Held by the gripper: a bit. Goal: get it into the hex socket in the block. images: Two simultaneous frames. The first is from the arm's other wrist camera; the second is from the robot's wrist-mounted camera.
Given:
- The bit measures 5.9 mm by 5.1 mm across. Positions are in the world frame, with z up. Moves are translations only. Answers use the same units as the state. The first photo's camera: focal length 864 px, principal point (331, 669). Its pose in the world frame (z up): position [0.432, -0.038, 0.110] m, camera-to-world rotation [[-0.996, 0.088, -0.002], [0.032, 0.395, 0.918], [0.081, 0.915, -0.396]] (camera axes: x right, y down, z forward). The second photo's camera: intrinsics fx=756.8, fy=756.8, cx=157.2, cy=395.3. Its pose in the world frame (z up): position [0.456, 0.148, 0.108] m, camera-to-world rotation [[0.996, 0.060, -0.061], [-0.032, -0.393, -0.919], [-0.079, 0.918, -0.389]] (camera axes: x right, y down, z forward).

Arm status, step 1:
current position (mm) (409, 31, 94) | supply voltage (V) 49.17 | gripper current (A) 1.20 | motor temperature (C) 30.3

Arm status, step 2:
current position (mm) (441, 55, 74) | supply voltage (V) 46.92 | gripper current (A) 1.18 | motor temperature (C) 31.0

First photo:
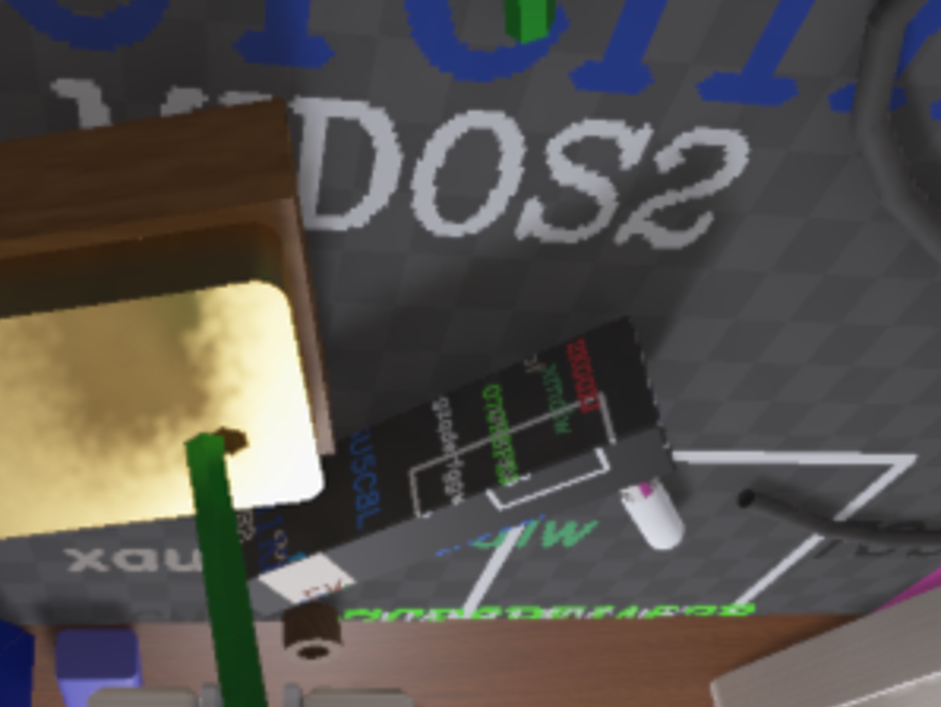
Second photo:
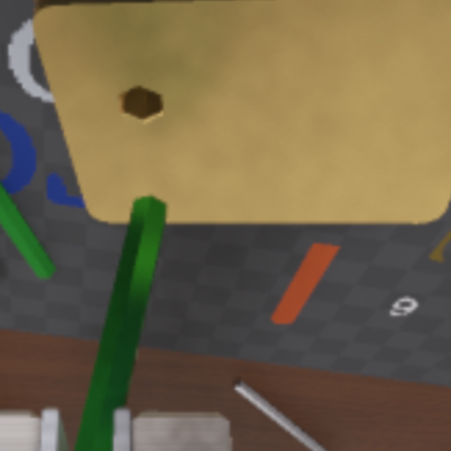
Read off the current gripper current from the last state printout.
1.18 A

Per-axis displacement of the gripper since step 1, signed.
(32, 24, -20)
